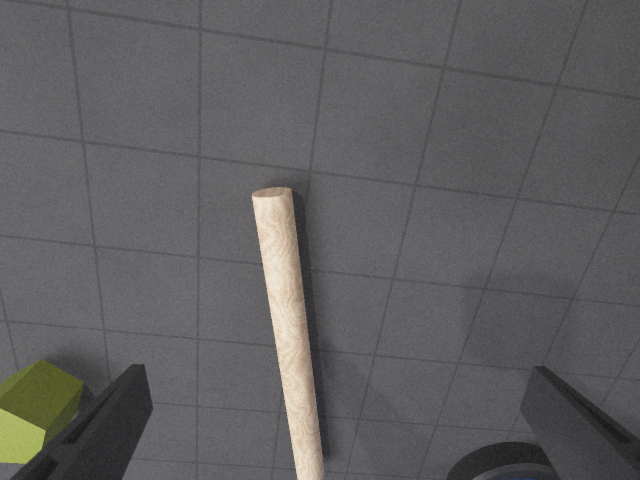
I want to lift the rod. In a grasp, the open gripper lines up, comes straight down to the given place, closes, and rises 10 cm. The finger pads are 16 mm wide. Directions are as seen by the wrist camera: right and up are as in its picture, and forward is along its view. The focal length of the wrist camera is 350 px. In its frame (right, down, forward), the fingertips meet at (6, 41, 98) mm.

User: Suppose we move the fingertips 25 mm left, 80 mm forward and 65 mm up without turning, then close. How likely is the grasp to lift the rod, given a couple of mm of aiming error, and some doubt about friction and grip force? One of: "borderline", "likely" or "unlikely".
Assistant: borderline
